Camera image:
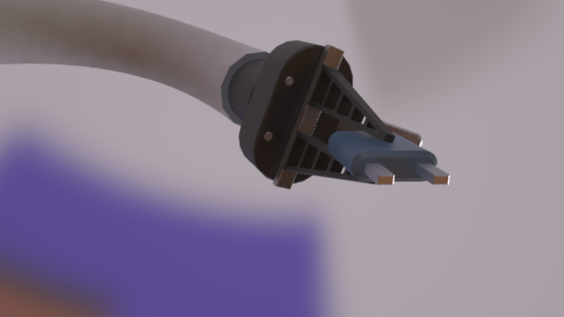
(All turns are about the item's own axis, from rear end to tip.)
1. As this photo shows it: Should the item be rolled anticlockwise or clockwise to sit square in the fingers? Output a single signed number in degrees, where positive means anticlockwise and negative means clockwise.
-19

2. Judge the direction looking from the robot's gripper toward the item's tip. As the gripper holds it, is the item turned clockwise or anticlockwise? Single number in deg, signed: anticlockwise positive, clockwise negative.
-19
